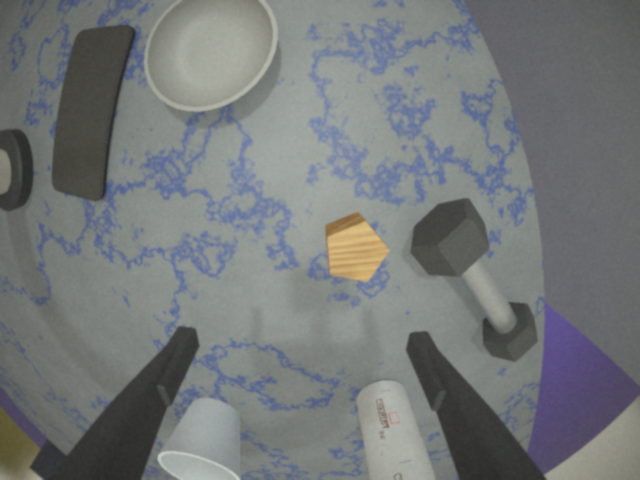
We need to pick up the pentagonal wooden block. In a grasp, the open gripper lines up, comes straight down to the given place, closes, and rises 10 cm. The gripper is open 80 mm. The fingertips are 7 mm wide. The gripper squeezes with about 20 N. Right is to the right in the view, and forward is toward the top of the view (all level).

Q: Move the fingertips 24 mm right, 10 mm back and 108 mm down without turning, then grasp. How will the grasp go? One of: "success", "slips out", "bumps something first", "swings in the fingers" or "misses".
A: success

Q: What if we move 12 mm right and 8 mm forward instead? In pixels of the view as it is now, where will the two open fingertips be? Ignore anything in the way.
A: [223, 322] and [438, 322]

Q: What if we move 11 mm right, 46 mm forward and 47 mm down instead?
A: [239, 193] and [408, 198]
